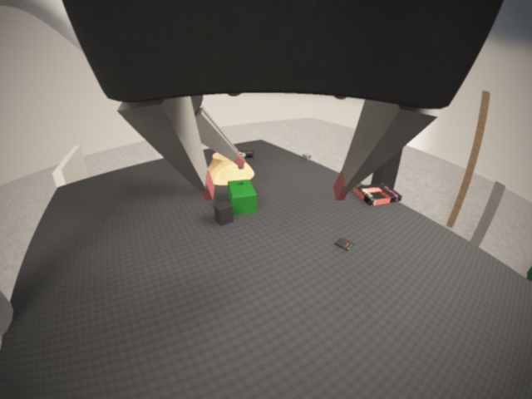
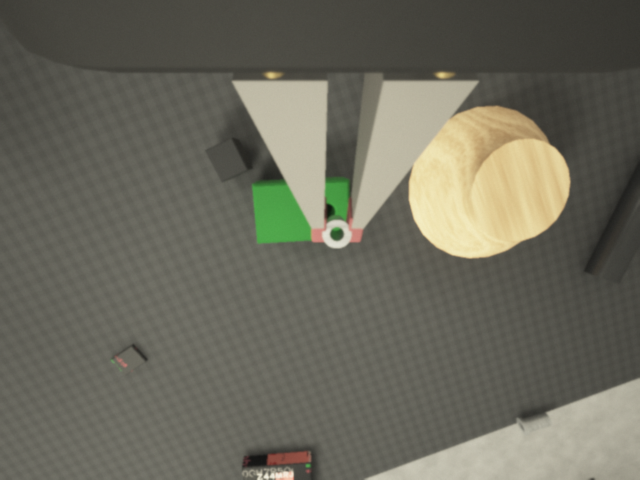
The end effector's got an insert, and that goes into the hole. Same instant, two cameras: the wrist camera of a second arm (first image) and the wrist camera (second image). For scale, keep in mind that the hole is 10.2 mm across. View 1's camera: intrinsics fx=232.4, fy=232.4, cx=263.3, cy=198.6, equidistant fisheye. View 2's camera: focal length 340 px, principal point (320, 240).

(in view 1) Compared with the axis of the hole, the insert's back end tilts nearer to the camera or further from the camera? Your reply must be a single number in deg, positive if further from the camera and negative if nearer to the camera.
-5

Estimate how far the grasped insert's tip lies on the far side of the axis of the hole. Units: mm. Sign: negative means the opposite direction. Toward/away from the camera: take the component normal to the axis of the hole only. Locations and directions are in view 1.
+2.7

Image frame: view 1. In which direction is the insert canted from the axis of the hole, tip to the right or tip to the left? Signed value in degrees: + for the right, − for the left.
-2
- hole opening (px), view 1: (240, 183)
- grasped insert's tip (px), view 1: (241, 168)
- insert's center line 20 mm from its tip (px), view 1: (240, 155)
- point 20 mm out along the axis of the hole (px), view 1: (239, 170)
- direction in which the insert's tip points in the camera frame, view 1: [-0.04, 0.83, 0.56]
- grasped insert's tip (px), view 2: (335, 224)
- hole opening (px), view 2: (326, 212)
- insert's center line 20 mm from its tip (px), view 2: (336, 233)
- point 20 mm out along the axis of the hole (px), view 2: (330, 218)
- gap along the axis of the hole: 22.9 mm
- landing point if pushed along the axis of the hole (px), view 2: (330, 216)
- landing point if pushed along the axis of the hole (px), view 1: (241, 182)
